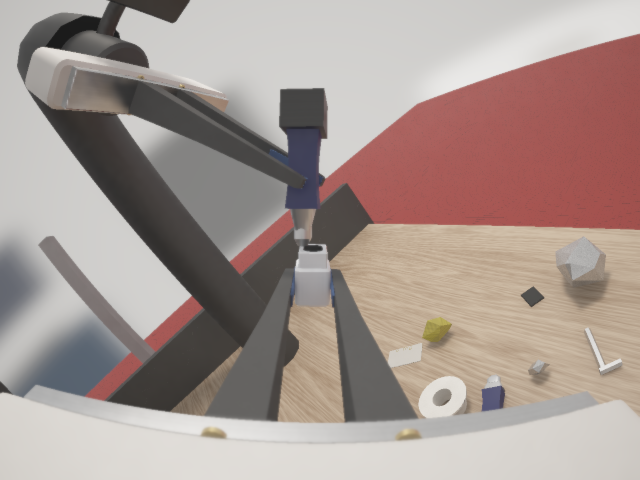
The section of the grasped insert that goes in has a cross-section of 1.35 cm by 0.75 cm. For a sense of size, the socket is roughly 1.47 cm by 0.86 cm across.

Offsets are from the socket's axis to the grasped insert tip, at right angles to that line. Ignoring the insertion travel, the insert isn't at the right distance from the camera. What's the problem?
It's too far from the camera.
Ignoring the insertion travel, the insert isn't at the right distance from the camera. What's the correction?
Bring it closer to the camera.
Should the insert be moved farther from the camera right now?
No
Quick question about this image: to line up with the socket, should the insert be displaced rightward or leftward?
It should be displaced rightward.
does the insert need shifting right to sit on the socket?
yes
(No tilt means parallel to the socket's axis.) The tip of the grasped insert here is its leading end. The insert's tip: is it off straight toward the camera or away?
Toward, by 5°.
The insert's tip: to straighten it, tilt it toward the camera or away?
Away, by 5°.
